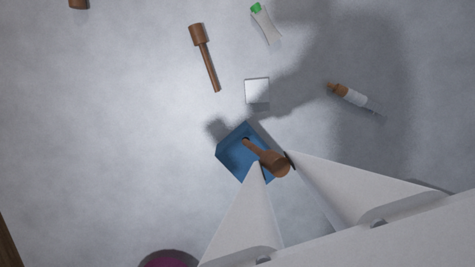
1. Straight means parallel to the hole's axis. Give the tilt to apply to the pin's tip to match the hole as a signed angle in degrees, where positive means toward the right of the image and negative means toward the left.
+16.6°
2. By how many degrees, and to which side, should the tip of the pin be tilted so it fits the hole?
16.6° to the right
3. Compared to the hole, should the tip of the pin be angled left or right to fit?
Right.
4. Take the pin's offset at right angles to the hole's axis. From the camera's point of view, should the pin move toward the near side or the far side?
Toward the far side.
